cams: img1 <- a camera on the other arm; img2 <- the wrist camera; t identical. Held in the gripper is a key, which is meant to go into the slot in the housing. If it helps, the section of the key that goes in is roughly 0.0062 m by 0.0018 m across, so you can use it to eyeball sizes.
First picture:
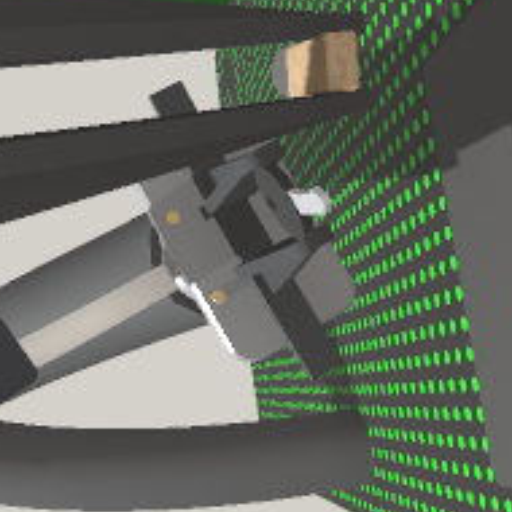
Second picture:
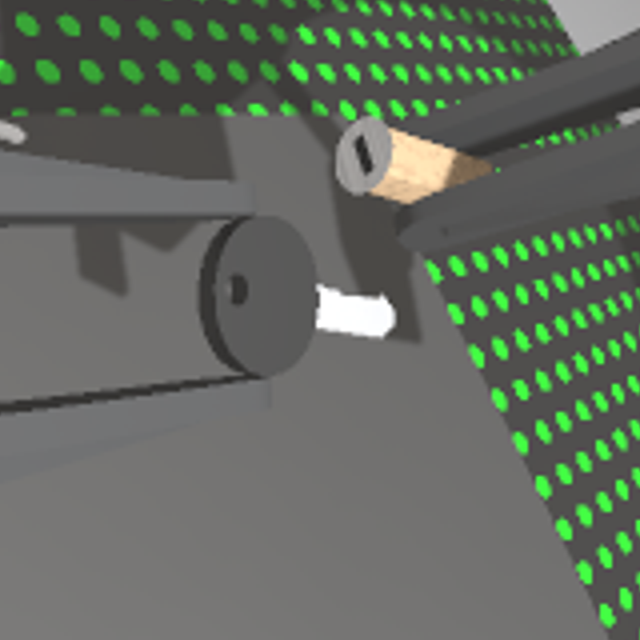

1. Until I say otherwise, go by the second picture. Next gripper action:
Tilt the key's back end 7.8° away from the viewer, pivoting on its tip. Twist it 26.0° anticlockwise, as seen from its back end. Shift the key 22.6 mm toward the top of the picture and 14.3 mm away from the viewer. Then guide it straight in.
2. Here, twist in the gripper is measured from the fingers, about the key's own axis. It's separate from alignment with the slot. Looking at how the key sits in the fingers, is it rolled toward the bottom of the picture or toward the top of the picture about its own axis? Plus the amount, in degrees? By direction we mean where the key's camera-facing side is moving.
down, 2.3°
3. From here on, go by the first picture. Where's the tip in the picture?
[325, 199]
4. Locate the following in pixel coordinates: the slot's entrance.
[300, 72]
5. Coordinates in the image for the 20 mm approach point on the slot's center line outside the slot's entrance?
[280, 77]
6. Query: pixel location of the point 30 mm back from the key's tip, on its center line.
[281, 200]
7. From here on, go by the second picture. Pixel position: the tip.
[389, 317]
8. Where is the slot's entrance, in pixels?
[363, 155]
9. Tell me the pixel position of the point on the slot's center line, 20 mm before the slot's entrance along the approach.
[267, 125]
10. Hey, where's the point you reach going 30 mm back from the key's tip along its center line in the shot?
[254, 294]
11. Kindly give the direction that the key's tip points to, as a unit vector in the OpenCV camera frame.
[0.69, 0.18, 0.70]
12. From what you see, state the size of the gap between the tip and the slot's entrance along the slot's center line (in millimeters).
0.8 mm
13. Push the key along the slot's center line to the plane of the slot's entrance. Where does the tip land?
[392, 318]
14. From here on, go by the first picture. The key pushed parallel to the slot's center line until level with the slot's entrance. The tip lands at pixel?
[326, 199]
